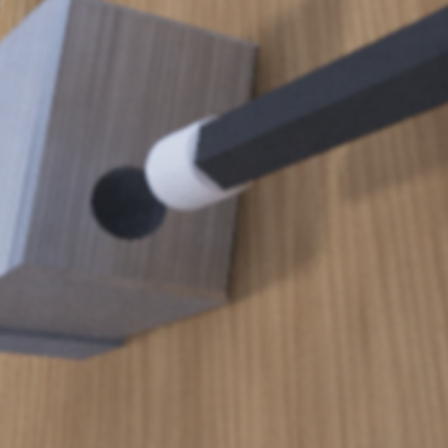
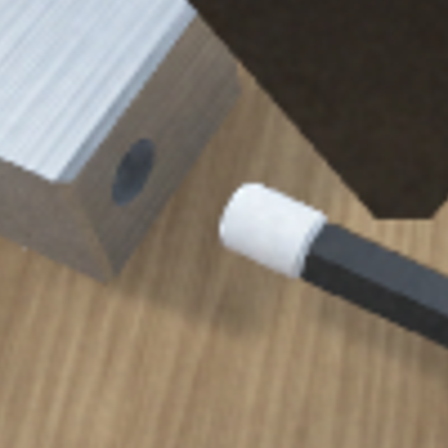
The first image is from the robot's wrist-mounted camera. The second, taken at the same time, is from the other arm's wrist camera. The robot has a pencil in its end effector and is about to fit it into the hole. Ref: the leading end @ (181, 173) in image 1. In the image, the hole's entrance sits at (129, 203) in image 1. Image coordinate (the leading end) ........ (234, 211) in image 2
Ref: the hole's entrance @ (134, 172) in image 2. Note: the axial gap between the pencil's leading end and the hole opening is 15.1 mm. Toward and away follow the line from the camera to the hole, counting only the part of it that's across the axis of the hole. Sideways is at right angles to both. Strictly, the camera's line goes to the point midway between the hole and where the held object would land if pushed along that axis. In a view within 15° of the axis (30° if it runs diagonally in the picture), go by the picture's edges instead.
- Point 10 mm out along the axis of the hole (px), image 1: (159, 187)
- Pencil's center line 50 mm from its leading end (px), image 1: (412, 72)
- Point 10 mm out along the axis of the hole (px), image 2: (197, 199)
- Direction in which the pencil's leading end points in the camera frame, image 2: [-0.90, -0.41, 0.14]
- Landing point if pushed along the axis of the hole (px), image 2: (137, 169)
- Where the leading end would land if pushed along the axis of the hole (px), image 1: (134, 198)

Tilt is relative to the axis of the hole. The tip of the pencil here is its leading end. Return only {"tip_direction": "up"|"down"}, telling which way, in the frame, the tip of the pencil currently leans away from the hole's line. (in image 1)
{"tip_direction": "up"}

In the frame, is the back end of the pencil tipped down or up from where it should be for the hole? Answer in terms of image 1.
down

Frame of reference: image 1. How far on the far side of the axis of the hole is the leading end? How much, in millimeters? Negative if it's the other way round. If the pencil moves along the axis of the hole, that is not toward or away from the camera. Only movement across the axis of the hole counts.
+1

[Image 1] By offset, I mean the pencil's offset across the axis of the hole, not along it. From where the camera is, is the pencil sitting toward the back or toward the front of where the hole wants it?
back

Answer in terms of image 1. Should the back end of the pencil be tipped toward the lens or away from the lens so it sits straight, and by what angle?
Toward the lens, 2°

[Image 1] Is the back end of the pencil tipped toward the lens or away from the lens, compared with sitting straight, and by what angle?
Away from the lens, 2°

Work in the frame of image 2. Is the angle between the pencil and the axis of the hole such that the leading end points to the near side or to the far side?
Near side

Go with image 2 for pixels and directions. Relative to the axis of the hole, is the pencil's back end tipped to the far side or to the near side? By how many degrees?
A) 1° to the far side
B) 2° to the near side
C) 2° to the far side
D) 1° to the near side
C
